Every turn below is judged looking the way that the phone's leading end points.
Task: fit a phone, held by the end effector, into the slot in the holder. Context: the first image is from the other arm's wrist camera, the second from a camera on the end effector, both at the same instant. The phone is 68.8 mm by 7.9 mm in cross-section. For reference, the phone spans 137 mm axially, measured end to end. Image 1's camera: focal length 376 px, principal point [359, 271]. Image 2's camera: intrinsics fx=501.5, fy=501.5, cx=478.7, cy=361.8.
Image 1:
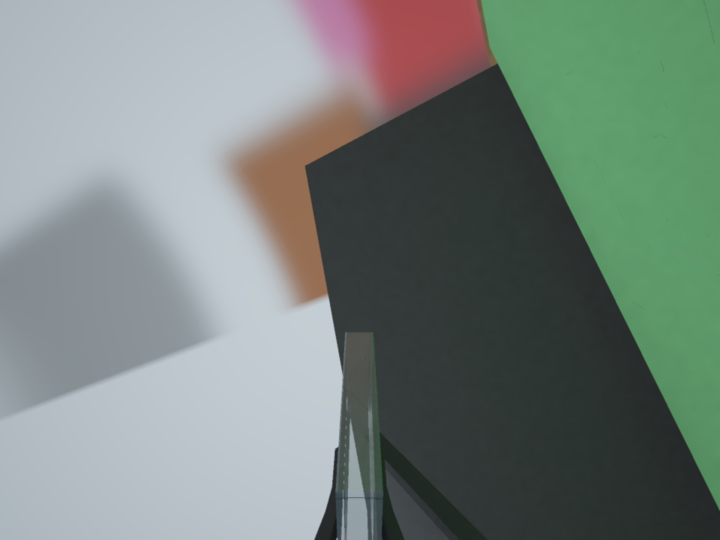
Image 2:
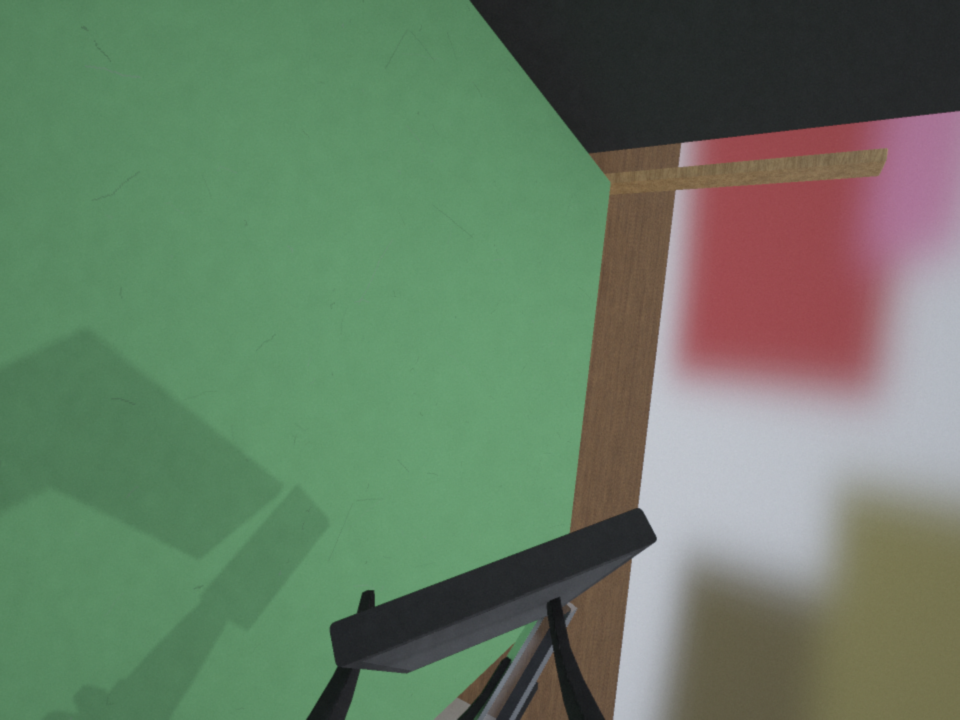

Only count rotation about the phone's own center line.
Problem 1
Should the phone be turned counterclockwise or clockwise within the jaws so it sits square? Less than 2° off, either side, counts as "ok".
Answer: clockwise
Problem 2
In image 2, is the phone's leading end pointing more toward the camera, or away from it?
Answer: away
